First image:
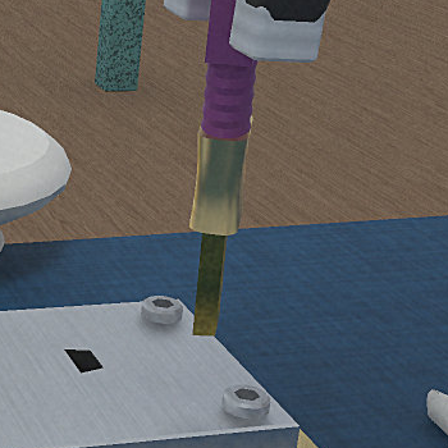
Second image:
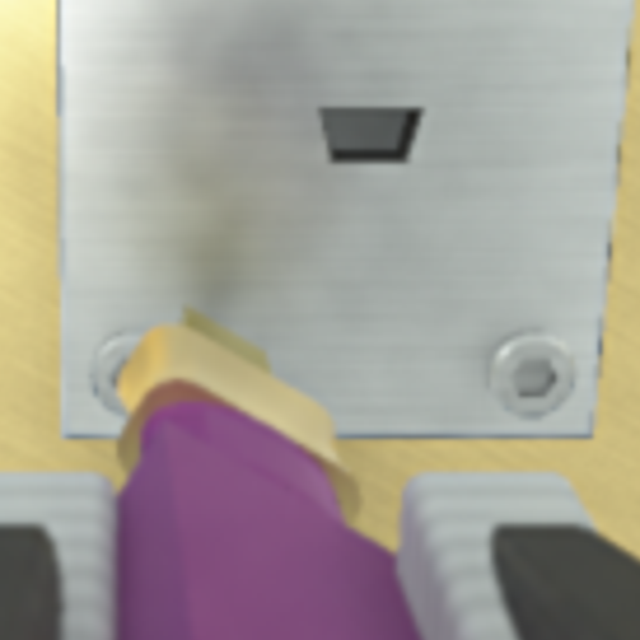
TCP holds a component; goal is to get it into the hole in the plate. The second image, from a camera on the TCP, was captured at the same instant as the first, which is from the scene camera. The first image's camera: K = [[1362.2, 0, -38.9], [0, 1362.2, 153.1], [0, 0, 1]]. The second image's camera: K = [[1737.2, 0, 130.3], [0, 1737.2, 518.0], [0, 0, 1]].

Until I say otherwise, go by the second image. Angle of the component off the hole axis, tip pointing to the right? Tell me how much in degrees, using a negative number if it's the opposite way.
0
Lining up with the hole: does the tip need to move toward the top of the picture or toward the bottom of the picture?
up
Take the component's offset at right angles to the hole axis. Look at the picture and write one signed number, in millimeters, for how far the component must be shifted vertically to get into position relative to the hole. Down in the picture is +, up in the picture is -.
-12.9 mm
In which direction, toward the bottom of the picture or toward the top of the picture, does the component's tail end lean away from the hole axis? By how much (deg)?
up, 1°
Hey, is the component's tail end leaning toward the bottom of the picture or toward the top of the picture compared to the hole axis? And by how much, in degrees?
up, 1°
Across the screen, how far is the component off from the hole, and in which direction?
11.4 mm to the left
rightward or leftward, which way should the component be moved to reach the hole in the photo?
rightward
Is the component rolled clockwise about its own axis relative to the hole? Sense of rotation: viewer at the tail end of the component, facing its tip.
yes
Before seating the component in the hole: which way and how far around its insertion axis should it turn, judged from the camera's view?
counterclockwise 31°
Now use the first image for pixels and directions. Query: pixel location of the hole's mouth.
(84, 360)
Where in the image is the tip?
(205, 327)
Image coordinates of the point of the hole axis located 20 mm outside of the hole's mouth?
(96, 233)
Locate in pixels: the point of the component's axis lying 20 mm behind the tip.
(219, 192)
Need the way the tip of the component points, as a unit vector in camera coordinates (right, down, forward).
[-0.03, 0.95, 0.33]
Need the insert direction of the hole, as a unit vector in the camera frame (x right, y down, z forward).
[-0.05, 0.95, 0.32]
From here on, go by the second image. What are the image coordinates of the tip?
(214, 345)
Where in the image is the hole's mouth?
(370, 135)
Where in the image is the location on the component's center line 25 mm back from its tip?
(235, 451)
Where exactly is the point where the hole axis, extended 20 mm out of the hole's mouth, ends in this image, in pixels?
(412, 182)
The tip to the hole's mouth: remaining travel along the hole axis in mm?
9.8 mm
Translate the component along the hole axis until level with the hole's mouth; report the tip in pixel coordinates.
(208, 311)
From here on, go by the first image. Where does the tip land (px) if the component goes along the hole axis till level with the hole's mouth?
(198, 390)
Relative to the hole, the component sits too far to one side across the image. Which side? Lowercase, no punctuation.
right
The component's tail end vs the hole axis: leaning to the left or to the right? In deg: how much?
left, 1°
